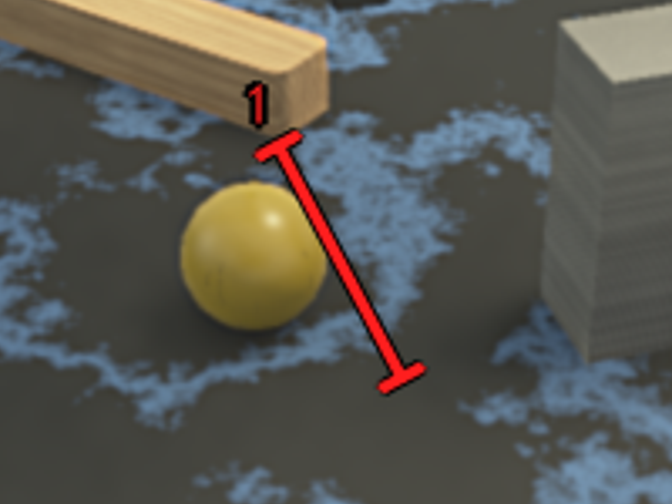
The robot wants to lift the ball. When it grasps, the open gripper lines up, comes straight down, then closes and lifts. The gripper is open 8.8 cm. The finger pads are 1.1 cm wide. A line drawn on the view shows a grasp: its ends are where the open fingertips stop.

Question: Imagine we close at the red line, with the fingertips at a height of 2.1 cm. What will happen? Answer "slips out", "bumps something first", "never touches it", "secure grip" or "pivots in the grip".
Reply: slips out
